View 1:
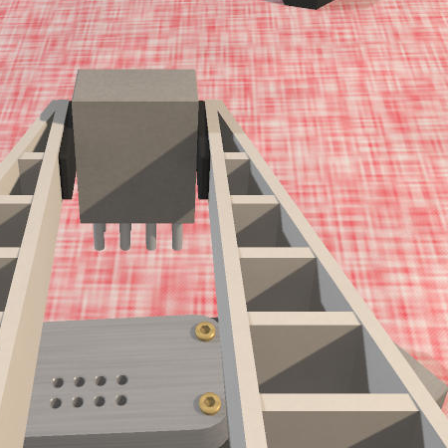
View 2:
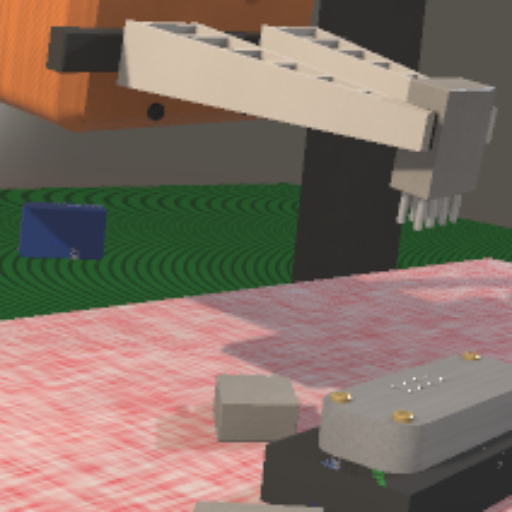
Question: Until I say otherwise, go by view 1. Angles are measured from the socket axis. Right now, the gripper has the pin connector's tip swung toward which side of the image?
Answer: Left

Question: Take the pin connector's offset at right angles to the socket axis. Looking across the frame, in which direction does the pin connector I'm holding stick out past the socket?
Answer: To the right.

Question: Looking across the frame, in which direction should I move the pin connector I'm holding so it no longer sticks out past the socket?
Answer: To the left.

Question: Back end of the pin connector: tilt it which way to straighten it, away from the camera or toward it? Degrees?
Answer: Toward the camera, 7°

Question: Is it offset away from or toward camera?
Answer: Away
